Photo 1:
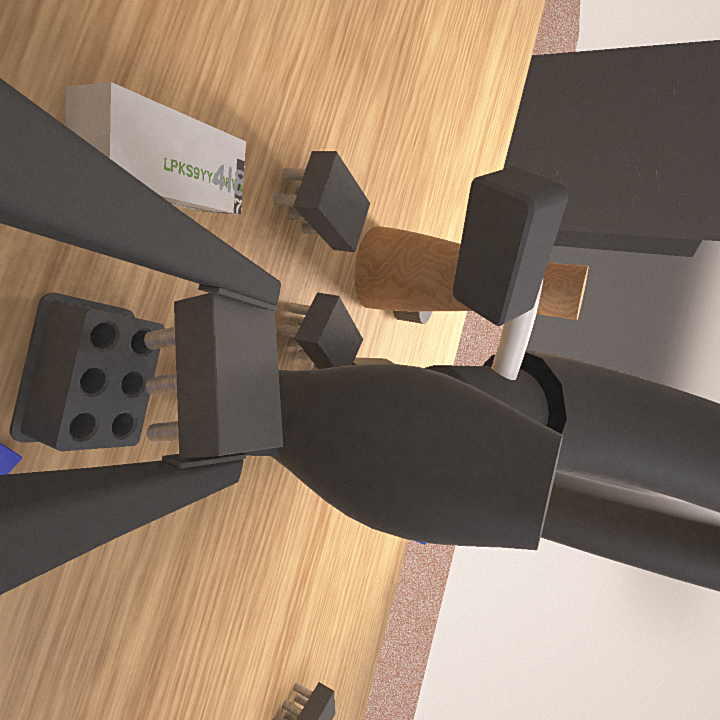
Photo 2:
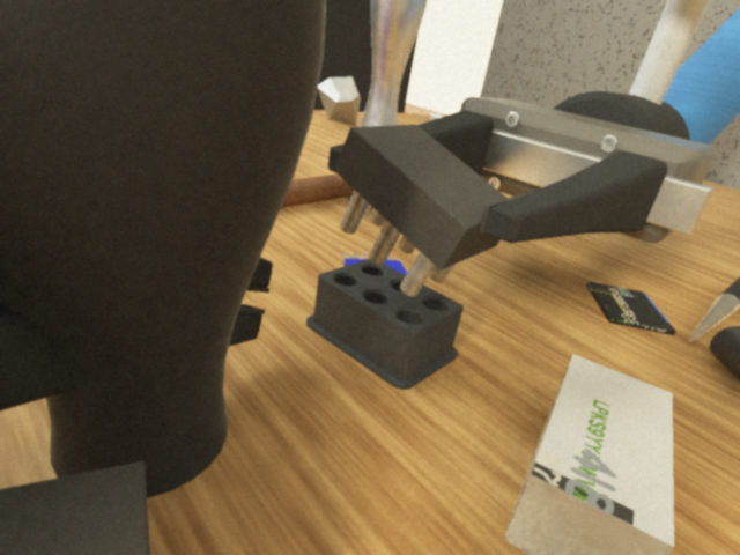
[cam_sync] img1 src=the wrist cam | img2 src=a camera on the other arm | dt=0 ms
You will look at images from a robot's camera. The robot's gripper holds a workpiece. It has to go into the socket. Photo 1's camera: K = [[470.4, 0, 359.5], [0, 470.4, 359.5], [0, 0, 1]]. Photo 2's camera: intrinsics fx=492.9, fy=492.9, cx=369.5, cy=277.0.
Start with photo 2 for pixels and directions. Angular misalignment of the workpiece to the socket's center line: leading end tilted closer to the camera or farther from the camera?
Farther
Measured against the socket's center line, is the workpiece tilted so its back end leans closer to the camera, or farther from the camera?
Closer
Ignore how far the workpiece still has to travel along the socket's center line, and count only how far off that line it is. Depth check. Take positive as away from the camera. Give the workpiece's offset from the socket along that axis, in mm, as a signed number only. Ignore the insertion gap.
-6.0
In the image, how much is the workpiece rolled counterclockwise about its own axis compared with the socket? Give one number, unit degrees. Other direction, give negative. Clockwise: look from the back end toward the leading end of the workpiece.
0.9
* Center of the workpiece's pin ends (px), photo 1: (170, 387)
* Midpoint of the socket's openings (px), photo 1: (115, 382)
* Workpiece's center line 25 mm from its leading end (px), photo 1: (245, 376)
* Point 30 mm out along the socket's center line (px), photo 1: (195, 408)
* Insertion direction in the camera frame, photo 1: [-0.88, -0.19, 0.43]
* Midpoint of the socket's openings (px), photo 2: (390, 290)
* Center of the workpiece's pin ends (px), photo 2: (391, 252)
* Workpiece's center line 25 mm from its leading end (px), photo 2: (435, 174)
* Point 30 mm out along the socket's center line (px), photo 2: (409, 190)
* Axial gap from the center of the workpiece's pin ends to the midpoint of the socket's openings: 14.3 mm
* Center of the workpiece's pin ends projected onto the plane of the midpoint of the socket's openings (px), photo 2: (382, 299)
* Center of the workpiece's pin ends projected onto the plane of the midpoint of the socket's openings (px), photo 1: (135, 376)
